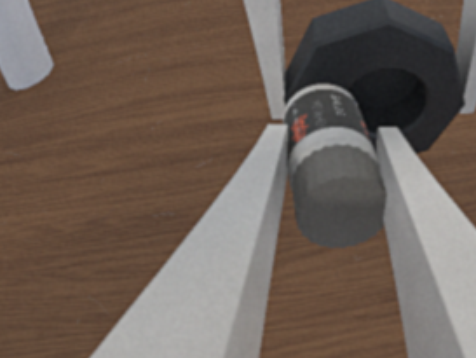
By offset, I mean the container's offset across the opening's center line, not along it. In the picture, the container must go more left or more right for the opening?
More right
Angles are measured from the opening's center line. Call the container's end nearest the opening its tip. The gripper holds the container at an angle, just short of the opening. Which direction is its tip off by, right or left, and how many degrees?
Left, 6 degrees
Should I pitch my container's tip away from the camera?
No.
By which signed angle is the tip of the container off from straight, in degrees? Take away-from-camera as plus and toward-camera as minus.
+8°
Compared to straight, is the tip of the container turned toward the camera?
No
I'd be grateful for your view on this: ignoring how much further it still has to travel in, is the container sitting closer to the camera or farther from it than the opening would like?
closer
